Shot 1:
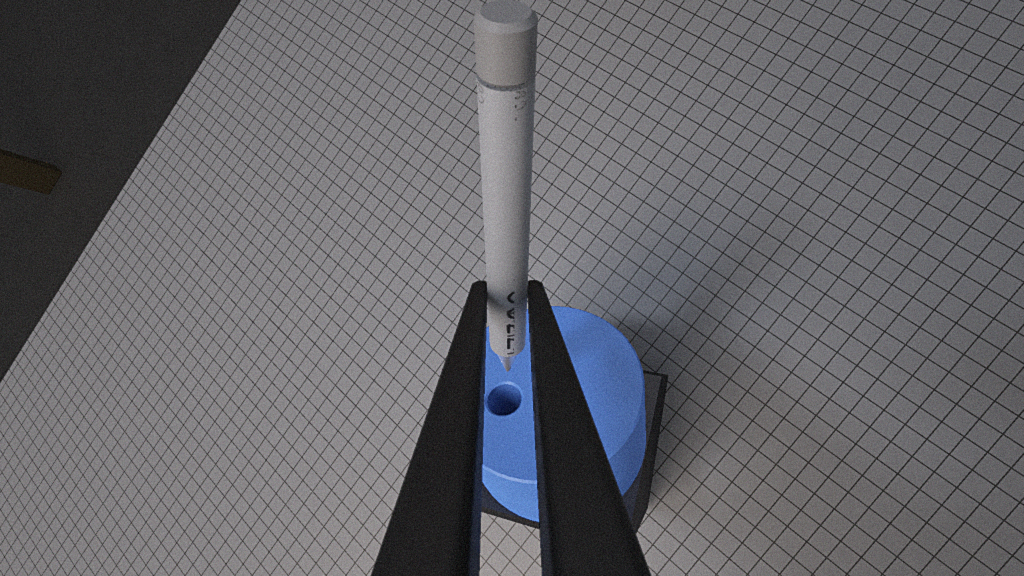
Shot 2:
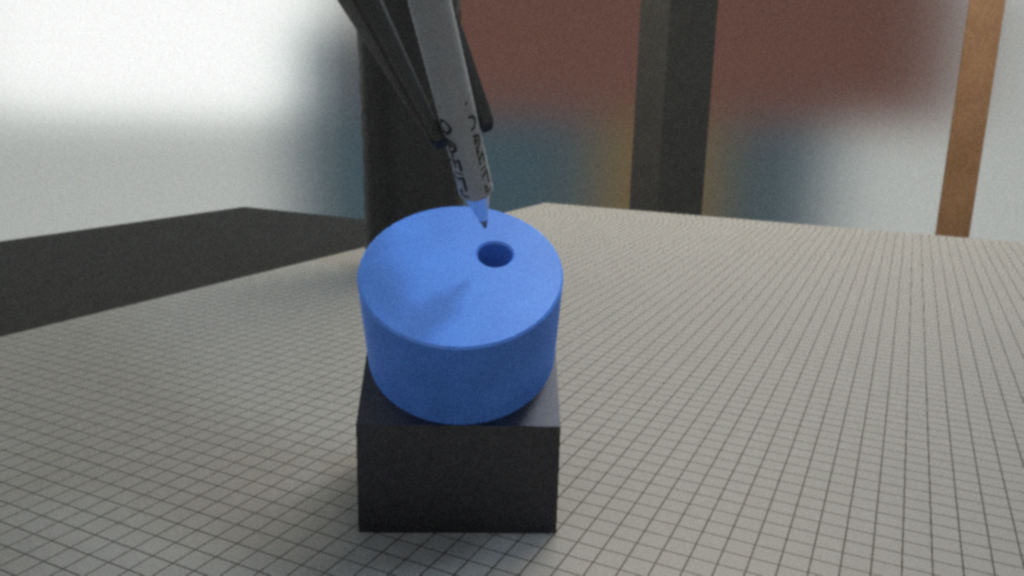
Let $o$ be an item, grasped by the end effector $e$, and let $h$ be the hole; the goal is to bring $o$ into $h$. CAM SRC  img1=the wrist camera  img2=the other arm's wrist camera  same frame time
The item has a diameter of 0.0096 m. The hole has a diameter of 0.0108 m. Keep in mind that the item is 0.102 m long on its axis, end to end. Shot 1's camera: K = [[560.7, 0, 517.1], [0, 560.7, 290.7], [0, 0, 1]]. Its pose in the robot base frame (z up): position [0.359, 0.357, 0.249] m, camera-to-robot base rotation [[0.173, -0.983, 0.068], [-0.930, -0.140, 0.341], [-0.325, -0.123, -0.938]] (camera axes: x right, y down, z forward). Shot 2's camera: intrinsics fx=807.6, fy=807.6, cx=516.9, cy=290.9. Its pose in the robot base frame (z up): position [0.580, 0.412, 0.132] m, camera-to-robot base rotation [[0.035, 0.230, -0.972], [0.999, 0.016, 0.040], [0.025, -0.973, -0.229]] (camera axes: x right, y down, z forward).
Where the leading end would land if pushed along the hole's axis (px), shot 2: (484, 260)
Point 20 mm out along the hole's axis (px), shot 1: (489, 364)
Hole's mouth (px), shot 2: (494, 253)
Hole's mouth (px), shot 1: (503, 398)
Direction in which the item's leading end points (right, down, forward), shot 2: [0.15, 0.65, 0.74]
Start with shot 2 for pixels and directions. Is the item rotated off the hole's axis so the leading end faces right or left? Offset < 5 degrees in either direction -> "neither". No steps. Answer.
Right
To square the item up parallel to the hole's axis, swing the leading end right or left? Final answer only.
Left
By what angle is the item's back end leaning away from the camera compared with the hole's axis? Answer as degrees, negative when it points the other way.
-3
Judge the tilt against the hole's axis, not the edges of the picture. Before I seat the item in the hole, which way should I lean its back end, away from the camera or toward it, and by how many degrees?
Away from the camera, by 3 degrees.
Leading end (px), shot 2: (485, 227)
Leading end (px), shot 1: (507, 370)
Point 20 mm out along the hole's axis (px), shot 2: (496, 202)
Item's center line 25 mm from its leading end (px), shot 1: (507, 318)
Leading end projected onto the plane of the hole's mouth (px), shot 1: (516, 392)
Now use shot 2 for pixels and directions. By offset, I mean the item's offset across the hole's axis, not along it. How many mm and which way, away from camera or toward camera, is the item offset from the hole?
2.9 mm toward the camera.
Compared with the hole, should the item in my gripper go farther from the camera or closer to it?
It should go farther from the camera.
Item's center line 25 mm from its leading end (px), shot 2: (468, 160)
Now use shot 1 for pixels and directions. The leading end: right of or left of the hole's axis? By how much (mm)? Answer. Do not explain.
4.2 mm right
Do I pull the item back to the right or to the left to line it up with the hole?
left
